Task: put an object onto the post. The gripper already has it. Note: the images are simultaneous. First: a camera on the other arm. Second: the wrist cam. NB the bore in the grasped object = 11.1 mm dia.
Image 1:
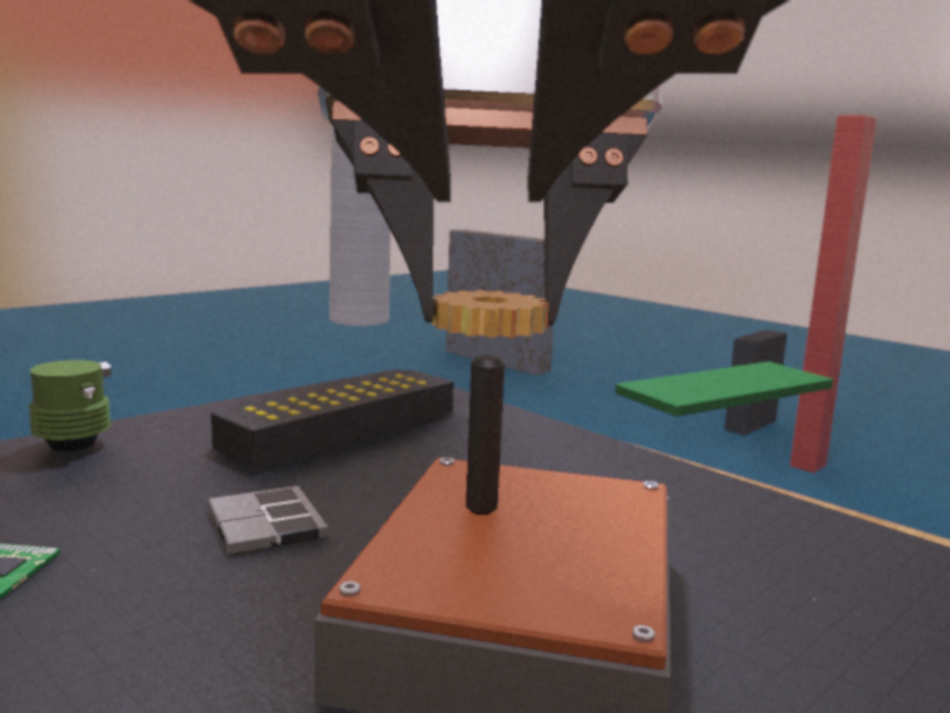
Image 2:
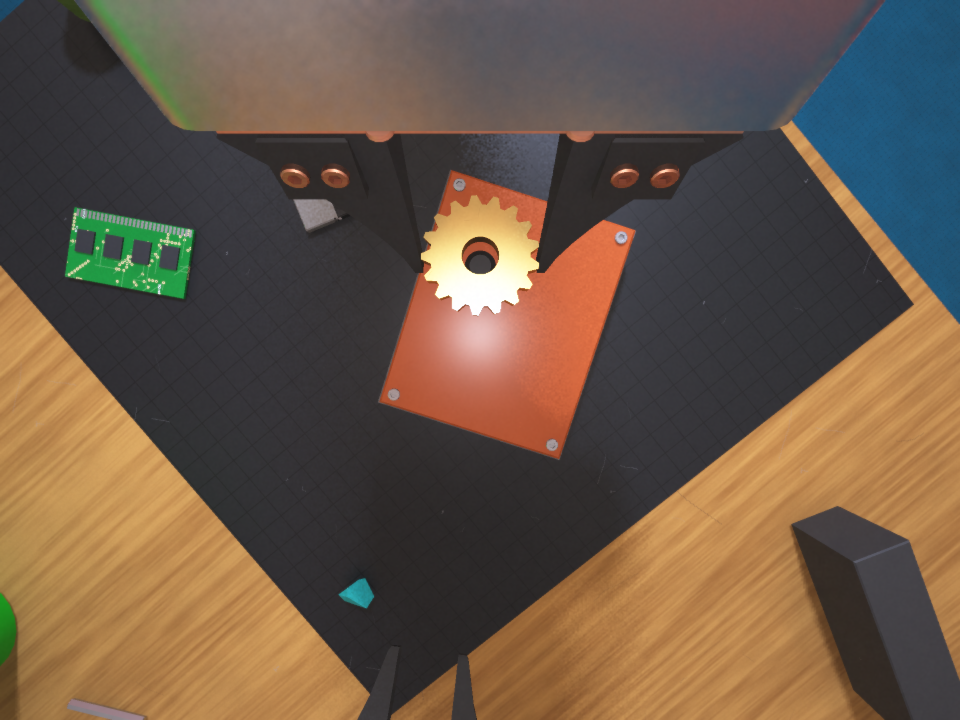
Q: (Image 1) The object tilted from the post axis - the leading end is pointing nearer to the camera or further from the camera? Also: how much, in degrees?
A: 0 degrees

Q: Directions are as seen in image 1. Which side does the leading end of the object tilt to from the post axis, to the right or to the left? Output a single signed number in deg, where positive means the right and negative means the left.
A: 0

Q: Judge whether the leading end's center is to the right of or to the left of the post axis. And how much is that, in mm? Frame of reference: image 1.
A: 0.0 mm

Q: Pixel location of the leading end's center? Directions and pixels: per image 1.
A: (489, 325)

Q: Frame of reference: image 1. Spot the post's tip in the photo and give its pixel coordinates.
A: (488, 357)

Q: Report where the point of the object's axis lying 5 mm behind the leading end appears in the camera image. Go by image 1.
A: (490, 309)

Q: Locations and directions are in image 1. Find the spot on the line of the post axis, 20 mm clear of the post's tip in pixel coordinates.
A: (491, 292)

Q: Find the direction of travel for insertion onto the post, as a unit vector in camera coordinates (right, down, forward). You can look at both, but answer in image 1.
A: [-0.04, 0.97, 0.23]

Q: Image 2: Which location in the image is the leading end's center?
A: (480, 260)

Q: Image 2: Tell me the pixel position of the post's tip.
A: (480, 265)

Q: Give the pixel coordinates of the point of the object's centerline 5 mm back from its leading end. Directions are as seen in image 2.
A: (480, 257)

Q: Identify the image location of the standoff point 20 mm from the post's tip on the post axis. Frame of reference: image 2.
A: (480, 255)

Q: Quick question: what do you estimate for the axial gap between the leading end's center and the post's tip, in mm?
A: 10.0 mm

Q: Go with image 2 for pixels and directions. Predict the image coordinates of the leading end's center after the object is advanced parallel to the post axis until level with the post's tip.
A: (480, 264)

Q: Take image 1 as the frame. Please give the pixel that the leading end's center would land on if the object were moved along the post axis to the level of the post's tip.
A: (488, 357)
